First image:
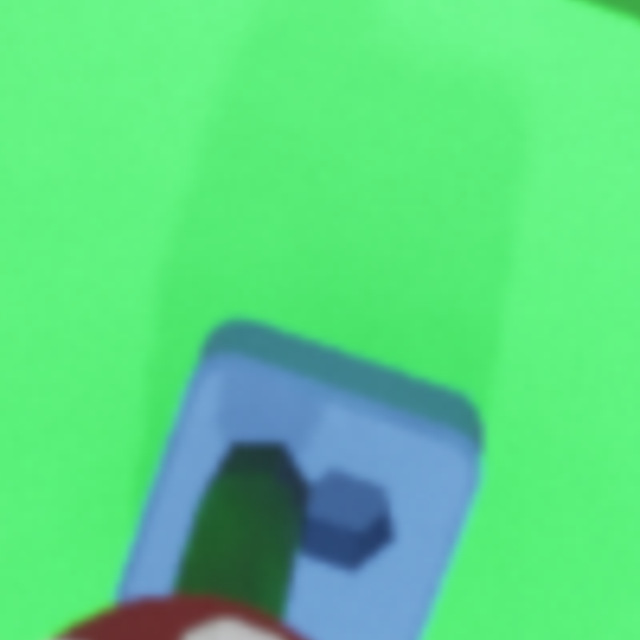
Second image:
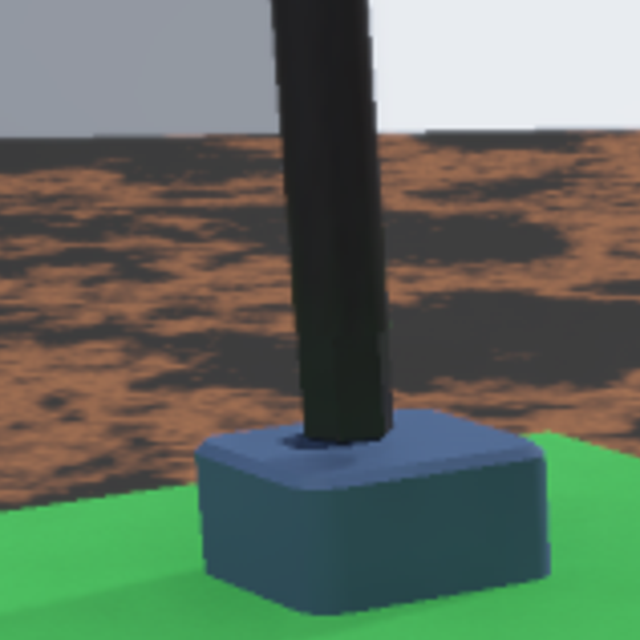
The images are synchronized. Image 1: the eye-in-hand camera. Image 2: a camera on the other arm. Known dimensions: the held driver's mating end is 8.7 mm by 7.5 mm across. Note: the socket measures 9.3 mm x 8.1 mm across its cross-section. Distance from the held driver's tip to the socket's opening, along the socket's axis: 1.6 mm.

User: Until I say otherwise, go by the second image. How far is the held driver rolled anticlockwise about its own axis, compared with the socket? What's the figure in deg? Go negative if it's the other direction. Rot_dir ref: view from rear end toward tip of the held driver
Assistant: 20
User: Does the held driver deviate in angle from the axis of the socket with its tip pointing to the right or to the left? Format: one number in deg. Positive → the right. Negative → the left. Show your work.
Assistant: Tip at (349, 437)
30 mm back along its center line: (327, 105)
If it were straight, that would be at (327, 105)
The difference has a component of 0.0 px to the left
At about 11.32 px/mm, that's 0.0 / 11.32 = 0.0 mm
Its rear end leans asin(0.0 / 30) = 0° that way
=> 0
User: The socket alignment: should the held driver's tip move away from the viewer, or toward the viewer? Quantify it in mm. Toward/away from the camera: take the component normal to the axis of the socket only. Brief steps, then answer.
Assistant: The second image: tip at (349, 437), socket at (324, 440)
The first image: tip at (258, 484), socket at (342, 521)
Let g be the gap along the axis, d the offset away from the second image's camera, and s the offset to the right in the second image
s ≈ 2.4 mm
In the second image it looks 0.2 mm out along the axis: 0.98 g + 0.2 d = 0.2
In the first image it looks -7.2 mm across the axis (right is positive): 0.79 d - 0.61 s = -7.2
Solving: g = 1.7 mm, d = -7.3 mm
=> away, 7.3 mm
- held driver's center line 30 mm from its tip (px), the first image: (225, 615)
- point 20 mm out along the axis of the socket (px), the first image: (328, 607)
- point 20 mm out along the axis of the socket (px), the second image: (309, 226)
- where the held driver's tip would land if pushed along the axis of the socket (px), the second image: (351, 454)
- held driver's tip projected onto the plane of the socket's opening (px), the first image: (260, 477)
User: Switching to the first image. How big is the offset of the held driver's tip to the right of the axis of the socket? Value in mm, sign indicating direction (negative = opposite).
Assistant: -7.3
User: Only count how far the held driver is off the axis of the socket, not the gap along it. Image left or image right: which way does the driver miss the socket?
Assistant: Image left
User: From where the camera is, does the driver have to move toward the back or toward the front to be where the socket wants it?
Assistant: back
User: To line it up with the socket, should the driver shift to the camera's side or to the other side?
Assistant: the other side
